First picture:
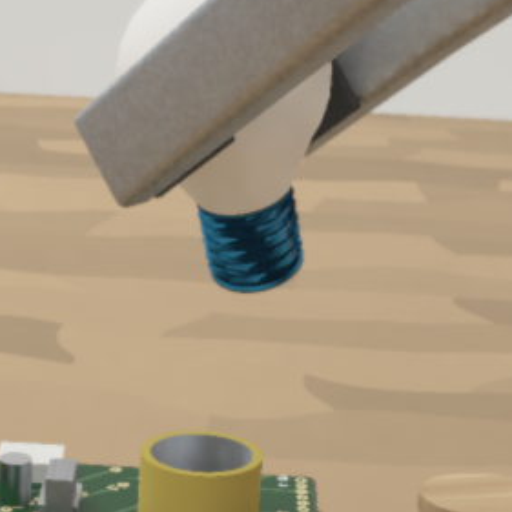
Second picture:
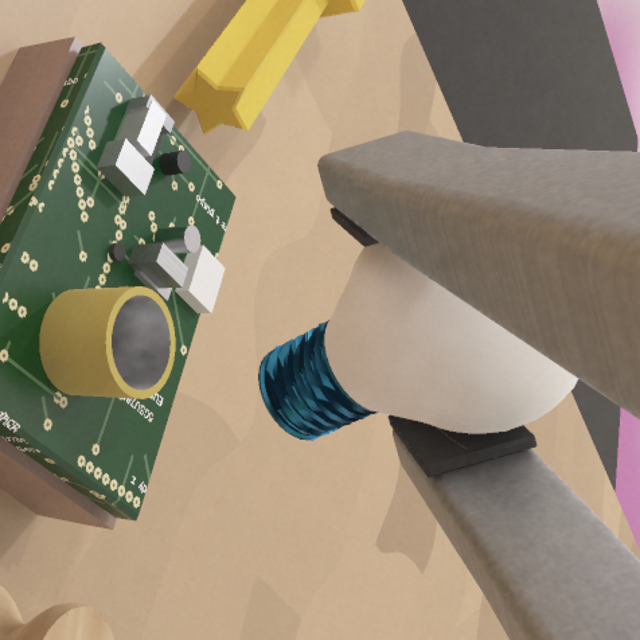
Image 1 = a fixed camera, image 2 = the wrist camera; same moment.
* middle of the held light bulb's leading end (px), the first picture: (257, 266)
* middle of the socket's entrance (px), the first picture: (201, 452)
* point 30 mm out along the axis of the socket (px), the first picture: (214, 257)
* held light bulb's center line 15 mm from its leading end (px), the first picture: (241, 179)
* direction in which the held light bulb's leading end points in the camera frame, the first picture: [0.23, 0.69, 0.69]
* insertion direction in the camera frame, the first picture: [-0.02, 0.90, 0.44]
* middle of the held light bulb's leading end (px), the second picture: (292, 394)
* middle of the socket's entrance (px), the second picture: (142, 342)
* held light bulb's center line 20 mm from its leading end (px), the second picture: (396, 345)
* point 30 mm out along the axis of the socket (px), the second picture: (301, 343)
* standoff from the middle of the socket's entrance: 0.0279 m
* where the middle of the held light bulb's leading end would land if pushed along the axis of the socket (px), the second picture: (143, 387)
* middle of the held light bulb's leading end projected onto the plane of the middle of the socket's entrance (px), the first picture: (243, 446)
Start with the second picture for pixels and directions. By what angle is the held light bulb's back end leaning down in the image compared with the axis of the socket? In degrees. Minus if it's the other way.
-20
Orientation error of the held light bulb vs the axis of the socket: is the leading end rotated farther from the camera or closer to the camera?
farther
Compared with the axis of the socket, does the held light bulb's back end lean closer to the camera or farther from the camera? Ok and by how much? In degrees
12° closer
